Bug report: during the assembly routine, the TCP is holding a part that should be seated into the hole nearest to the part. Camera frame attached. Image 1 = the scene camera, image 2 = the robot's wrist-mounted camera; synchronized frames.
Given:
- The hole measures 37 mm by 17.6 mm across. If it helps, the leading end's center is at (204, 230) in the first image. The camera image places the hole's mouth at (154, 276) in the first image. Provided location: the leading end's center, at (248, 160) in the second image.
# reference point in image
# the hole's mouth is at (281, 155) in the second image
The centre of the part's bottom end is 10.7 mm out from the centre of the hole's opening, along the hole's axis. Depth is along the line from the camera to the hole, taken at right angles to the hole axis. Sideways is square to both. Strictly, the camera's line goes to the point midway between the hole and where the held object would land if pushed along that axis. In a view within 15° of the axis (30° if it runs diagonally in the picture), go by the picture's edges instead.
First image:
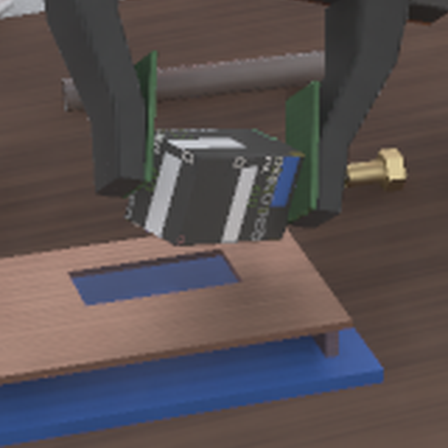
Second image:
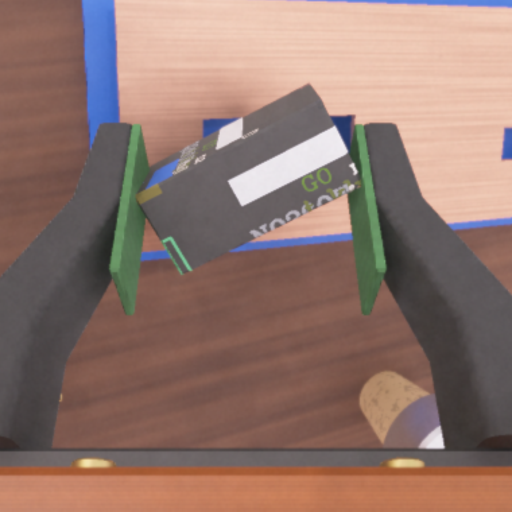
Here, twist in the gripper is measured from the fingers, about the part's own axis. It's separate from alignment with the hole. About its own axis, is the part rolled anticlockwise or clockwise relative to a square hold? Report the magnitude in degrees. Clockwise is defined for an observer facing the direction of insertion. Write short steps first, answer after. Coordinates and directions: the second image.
Across its leading end, its midline runs from (173, 198) to (325, 120)
Square in the fingers, that would run from (162, 160) to (333, 160)
So it's rolled about 28° anticlockwise
Answer: 28 degrees anticlockwise

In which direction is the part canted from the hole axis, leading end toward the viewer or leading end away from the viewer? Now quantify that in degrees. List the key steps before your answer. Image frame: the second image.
Leading end at (248, 160)
20 mm back along its center line: (248, 188)
If it were straight, that would be at (283, 179)
The difference has a component of 25.5 px toward the viewer
At about 5.23 px/mm, that's 25.5 / 5.23 = 4.9 mm
Its tail end leans asin(4.9 / 20) = 14° that way, so its leading end points away from the viewer
Answer: 14 degrees away

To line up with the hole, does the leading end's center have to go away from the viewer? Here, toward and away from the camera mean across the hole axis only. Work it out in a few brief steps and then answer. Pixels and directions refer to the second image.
The second image: leading end at (248, 160), hole at (281, 155)
The first image: leading end at (204, 230), hole at (154, 276)
Let g be the gap along the axis, d the offset away from the second image's camera, and s the offset downward in the second image
s ≈ 4.1 mm
In the second image it looks -5.9 mm out along the axis: 0.4 g + 0.92 d - 0.03 s = -5.9
In the first image it looks 10.3 mm out along the axis: 0.89 g + 0.1 d + 0.45 s = 10.3
Solving: g = 10.7 mm, d = -10.9 mm
Answer: Yes

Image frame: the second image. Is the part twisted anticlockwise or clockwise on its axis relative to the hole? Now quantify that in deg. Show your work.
Across its leading end, its midline runs from (173, 198) to (325, 120)
Matched to the hole, that would run from (162, 158) to (333, 161)
So it's rolled about 29° anticlockwise
Answer: 29 degrees anticlockwise

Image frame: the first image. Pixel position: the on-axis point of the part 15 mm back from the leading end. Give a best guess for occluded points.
(221, 168)

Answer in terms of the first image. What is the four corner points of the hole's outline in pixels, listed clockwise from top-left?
(67, 271), (221, 248), (243, 281), (85, 306)

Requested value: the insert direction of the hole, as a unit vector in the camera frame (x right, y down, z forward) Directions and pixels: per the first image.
[0.00, 0.91, 0.42]

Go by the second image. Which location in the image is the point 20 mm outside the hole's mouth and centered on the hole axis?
(318, 171)

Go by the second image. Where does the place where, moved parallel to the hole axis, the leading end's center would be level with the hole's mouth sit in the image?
(233, 152)

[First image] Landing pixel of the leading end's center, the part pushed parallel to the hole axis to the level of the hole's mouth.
(204, 271)
